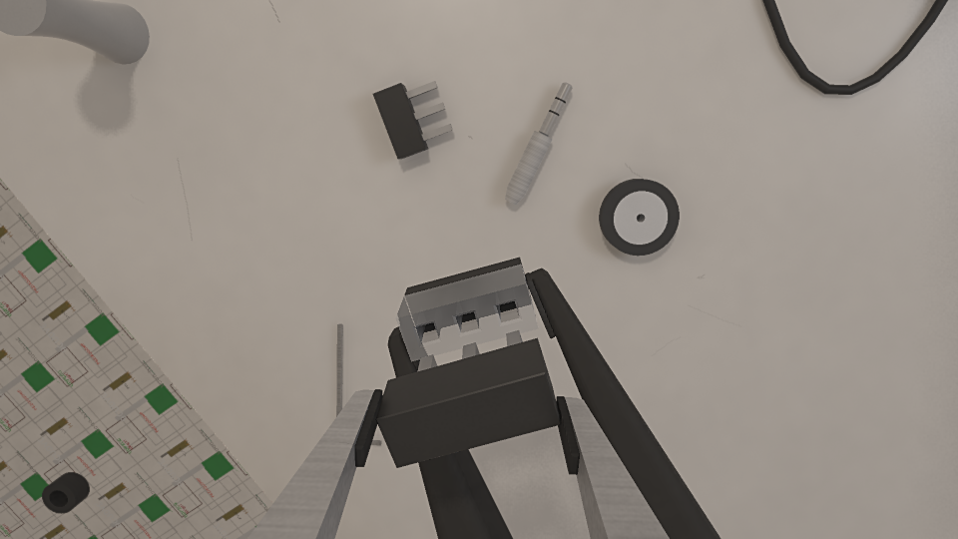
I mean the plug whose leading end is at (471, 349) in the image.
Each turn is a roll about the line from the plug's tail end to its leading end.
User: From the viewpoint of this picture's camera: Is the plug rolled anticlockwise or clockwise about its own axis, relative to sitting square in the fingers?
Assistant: Anticlockwise
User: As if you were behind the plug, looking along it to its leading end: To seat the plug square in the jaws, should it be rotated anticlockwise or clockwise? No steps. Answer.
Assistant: Clockwise
